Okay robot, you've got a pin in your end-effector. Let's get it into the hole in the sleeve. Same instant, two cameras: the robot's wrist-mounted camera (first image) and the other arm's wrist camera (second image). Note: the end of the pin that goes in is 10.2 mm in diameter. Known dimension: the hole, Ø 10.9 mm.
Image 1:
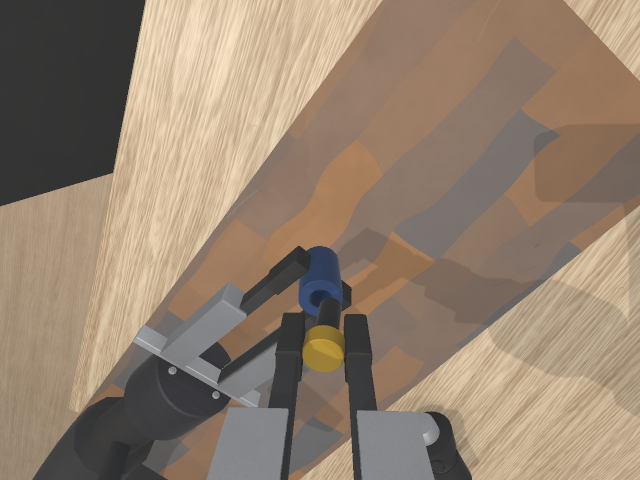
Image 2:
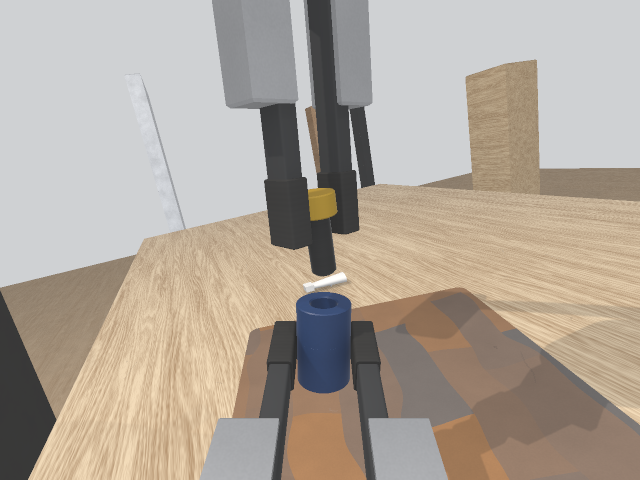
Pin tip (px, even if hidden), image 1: [330, 305]
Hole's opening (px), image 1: [320, 299]
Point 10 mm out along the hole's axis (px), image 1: [321, 312]
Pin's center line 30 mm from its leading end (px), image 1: [323, 350]
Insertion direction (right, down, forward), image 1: [-0.03, -0.47, 0.88]
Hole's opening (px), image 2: [323, 302]
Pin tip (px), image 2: [324, 272]
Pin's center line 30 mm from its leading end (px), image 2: [314, 200]
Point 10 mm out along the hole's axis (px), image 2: [323, 278]
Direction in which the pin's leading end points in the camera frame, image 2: [0.13, 0.94, 0.32]
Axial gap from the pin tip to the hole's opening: 10.6 mm
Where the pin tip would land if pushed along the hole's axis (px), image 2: [324, 296]
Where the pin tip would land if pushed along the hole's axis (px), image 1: [330, 291]
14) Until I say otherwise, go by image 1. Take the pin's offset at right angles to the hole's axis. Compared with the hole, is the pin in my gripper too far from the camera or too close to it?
It's too close to the camera.
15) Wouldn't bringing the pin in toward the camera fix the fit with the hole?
No
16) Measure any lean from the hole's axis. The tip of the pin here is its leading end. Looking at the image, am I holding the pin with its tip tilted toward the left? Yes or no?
No
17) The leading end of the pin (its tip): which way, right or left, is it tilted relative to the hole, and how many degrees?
Right, 8°
